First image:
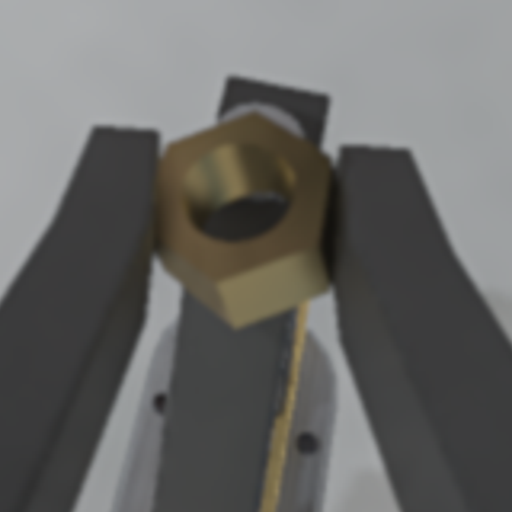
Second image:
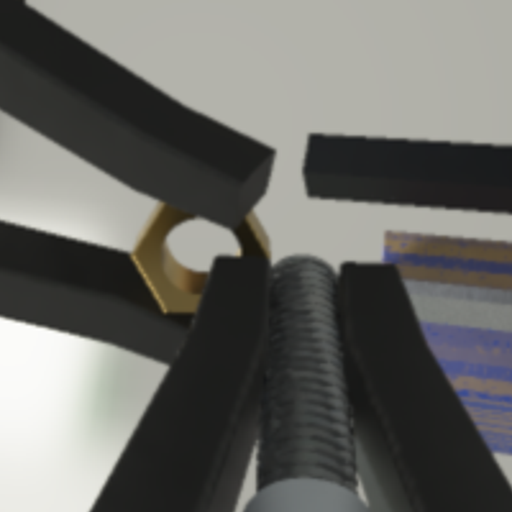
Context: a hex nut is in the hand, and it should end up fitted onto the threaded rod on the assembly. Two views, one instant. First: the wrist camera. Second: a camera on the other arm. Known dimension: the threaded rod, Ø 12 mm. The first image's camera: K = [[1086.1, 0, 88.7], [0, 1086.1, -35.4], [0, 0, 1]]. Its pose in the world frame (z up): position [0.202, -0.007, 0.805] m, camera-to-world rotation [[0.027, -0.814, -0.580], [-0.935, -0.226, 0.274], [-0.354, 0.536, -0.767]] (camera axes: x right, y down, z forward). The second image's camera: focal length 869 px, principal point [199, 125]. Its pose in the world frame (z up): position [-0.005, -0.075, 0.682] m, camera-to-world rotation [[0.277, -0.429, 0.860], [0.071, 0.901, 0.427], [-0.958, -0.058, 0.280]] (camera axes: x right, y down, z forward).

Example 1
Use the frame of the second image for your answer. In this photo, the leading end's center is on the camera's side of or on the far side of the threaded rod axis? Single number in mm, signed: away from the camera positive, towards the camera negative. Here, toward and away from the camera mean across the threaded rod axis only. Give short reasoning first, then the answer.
The second image: leading end at [201, 257], threaded rod at [302, 284]
The first image: leading end at [254, 239], threaded rod at [259, 139]
Let g be the gap along the axis, d the offset away from the second image's camera, and s the offset to the right in the second image
s ≈ -16.0 mm
In the second image it looks 4.2 mm out along the axis: 0.59 g - 0.81 d - 0.08 s = 4.2
In the first image it looks 0.9 mm across the axis (right is positive): -1.0 d + 0.05 s = 0.9
Solving: g = 2.6 mm, d = -1.7 mm
Answer: -1.7

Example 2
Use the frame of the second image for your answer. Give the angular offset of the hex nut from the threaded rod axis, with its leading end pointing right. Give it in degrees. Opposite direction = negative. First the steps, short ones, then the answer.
Leading end at [201, 257]
10 mm back along its center line: [203, 236]
If it were straight, that would be at [206, 223]
The difference has a component of 2.5 px left
At about 5.93 px/mm, that's 2.5 / 5.93 = 0.4 mm
Its tail end leans asin(0.4 / 10) = 2° that way, so its leading end points right
Answer: 2

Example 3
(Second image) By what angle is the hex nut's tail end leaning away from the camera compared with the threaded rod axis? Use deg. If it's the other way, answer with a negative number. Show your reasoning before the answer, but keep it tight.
Leading end at [201, 257]
10 mm back along its center line: [203, 236]
If it were straight, that would be at [206, 223]
The difference has a component of 12.3 px away from the camera
At about 5.03 px/mm, that's 12.3 / 5.03 = 2.4 mm
Its tail end leans asin(2.4 / 10) = 14° that way, so its leading end points towards the camera
Answer: 14
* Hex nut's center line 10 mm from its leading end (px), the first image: [237, 192]
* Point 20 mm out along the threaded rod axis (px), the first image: [271, 37]
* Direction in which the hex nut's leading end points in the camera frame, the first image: [0.29, 0.69, 0.67]
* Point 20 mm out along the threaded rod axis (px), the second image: [300, 216]
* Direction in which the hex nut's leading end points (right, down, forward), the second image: [-0.04, 0.20, -0.98]
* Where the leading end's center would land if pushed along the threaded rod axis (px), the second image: [199, 267]
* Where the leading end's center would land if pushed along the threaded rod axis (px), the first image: [252, 251]
